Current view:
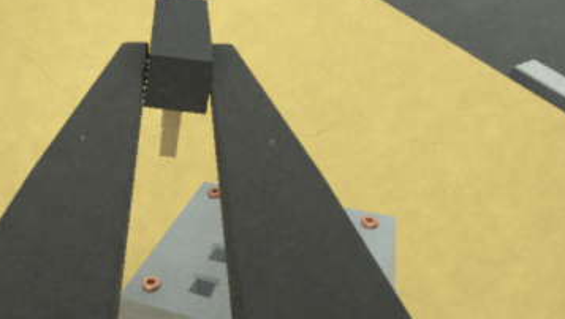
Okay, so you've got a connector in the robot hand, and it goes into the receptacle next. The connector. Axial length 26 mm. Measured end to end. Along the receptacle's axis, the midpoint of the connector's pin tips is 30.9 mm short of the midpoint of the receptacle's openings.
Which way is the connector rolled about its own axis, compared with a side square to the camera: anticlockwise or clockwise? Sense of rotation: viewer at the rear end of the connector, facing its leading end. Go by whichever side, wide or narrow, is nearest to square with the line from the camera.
Anticlockwise
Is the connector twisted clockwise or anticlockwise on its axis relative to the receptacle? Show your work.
Across its leading end, its midline runs from (161, 123) to (176, 125)
Matched to the receptacle, that would run from (161, 122) to (175, 127)
So it's rolled about 24° anticlockwise
=> Anticlockwise
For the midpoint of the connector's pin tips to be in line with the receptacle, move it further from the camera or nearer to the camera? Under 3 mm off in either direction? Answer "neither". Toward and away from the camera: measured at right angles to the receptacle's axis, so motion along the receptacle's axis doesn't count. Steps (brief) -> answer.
Leading end at (168, 124), receptacle at (221, 253)
Gap along the axis ≈ 30.9 mm
Pushed straight in, it lands at (177, 240)
Its miss has a component of 14.3 px further from the camera
Scale that way ≈ 2.56 px/mm
Offset = 14.3 / 2.56 = 5.6 mm
=> Nearer
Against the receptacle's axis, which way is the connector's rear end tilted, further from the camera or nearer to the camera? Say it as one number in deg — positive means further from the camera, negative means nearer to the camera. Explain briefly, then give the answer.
If it were straight, the connector would be seen about 65° from end-on
It's seen about 60° from end-on
Its rear end leans 65 - 60 = 5° nearer to the camera, so its leading end points further from the camera
=> -5
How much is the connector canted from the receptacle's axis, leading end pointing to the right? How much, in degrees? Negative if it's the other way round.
-11
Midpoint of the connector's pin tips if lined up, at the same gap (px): (213, 132)
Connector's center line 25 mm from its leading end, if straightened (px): (161, 23)
